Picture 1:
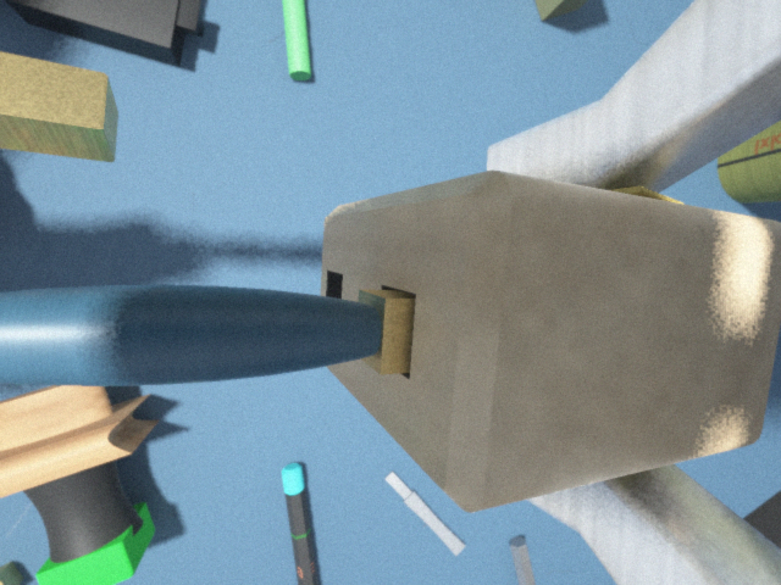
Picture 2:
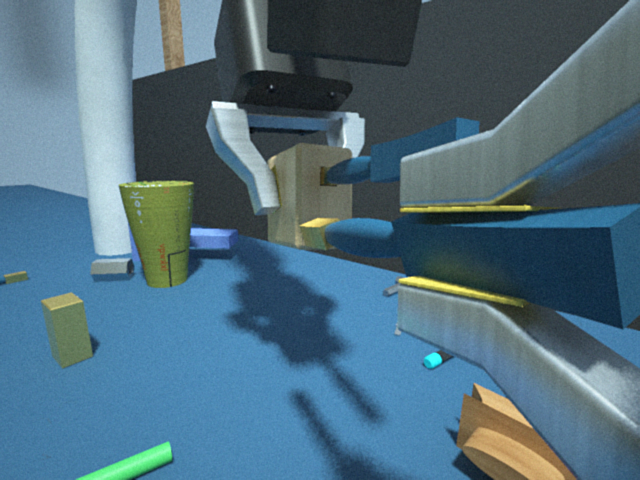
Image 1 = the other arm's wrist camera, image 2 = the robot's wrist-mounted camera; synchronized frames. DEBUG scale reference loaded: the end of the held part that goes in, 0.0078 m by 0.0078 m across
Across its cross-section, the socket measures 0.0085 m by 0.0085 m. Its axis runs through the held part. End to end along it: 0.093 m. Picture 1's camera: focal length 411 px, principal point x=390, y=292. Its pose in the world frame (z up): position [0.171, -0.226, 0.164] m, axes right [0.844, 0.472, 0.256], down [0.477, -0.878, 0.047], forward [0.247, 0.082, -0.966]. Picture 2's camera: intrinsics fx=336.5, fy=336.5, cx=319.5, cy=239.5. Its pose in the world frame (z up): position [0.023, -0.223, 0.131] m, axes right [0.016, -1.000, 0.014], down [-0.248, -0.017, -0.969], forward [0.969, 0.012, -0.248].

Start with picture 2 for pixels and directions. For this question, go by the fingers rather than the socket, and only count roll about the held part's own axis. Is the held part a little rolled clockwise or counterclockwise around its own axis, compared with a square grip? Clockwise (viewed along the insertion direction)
Counterclockwise
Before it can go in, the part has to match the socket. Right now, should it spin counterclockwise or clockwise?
clockwise
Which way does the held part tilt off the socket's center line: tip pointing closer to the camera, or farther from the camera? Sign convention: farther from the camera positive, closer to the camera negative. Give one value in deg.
0
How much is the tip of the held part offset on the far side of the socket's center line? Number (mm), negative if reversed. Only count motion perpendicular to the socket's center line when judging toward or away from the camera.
-22.5
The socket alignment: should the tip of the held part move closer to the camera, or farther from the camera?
Farther
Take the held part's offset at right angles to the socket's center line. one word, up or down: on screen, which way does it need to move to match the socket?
up
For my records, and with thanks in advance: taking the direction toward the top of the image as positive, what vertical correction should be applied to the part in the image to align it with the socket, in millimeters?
+2.4 mm
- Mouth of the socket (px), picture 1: x=333, y=299
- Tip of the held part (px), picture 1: x=111, y=120
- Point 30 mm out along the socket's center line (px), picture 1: x=116, y=295
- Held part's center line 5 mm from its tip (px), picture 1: x=63, y=112
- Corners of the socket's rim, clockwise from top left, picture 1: x=327, y=271, x=342, y=275, x=339, y=329, x=324, y=319
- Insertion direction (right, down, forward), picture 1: [0.91, 0.02, 0.42]
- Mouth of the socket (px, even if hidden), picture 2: x=328, y=227
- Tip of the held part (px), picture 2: x=311, y=232
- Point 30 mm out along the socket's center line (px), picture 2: x=362, y=229
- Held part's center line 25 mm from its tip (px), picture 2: x=345, y=235
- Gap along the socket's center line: 30.6 mm
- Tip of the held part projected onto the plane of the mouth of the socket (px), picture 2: x=283, y=229
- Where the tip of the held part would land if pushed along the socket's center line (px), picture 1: x=340, y=158
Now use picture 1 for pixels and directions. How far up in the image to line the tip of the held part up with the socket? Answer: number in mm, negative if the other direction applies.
-22.6
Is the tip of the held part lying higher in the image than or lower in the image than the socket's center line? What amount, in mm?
22.6 mm higher
